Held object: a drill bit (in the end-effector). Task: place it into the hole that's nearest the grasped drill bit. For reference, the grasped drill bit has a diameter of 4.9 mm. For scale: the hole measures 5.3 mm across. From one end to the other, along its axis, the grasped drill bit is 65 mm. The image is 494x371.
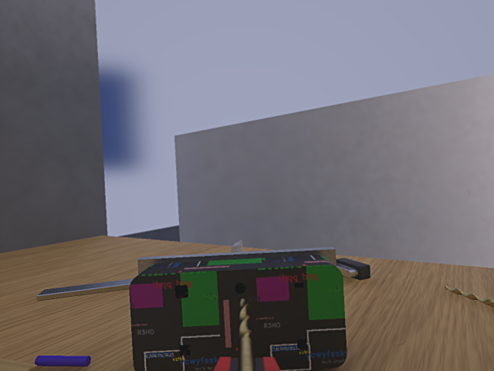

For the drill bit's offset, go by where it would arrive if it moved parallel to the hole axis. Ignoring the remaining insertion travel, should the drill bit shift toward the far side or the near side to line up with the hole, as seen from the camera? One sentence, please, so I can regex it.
It should shift toward the near side.

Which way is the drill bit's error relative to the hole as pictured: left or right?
Right

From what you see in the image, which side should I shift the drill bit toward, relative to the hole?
The left

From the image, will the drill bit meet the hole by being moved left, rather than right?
Yes
